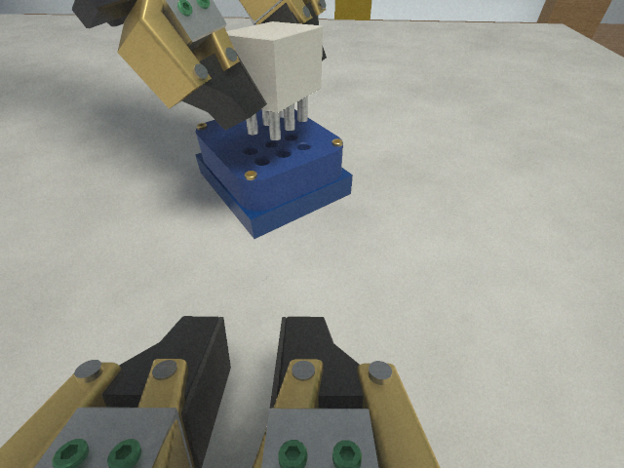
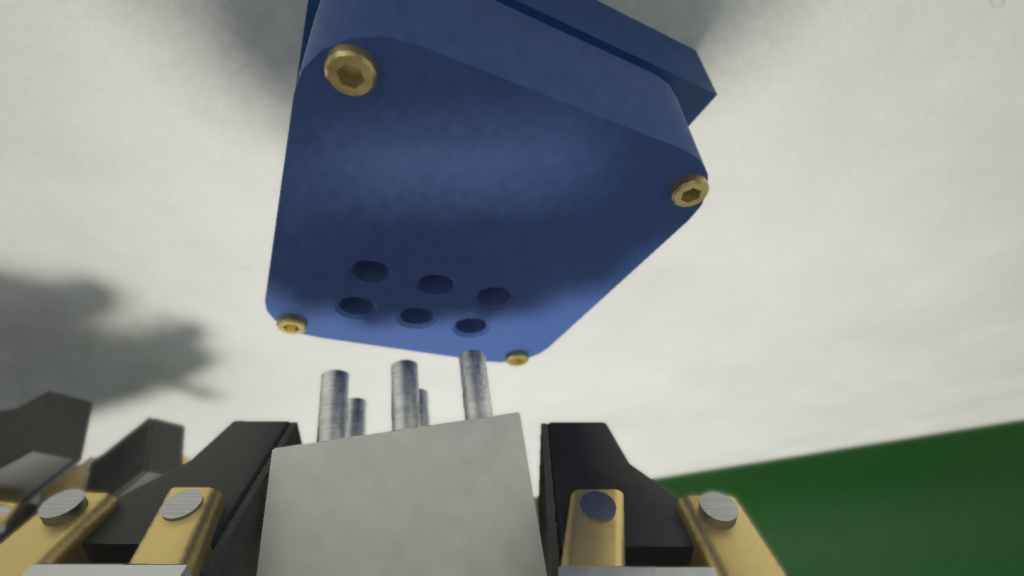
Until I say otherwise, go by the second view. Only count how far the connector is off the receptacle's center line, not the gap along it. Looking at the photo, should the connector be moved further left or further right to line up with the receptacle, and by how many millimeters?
Further right, 2.3 mm
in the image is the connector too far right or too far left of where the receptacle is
too far left
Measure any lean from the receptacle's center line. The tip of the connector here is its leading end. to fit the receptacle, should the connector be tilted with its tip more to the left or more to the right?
right
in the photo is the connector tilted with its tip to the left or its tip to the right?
left
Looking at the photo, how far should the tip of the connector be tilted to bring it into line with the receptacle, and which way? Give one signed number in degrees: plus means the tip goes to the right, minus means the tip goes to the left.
4.1°
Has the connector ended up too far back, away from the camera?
Yes
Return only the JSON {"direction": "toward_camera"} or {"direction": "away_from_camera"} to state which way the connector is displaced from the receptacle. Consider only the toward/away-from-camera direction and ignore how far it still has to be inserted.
{"direction": "away_from_camera"}
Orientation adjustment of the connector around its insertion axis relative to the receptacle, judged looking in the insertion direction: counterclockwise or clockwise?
clockwise
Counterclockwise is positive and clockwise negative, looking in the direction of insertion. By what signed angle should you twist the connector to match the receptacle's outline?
-26.7°
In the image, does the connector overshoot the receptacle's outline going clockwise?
No.
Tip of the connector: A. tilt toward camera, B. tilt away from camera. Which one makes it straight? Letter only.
A
